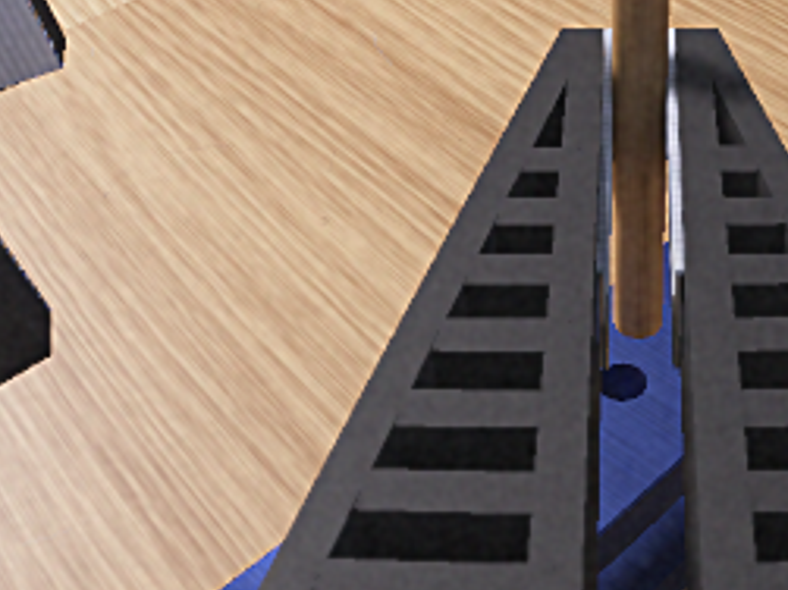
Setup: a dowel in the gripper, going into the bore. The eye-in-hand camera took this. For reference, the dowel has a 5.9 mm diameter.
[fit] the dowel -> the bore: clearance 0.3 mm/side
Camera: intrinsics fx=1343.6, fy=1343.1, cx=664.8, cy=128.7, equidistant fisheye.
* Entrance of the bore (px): (621, 382)
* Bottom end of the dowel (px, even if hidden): (638, 325)
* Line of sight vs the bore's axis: 42 degrees
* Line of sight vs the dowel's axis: 45 degrees
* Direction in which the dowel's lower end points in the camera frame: [-0.02, 0.80, 0.60]
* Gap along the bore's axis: 11 mm
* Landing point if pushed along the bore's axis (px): (638, 384)
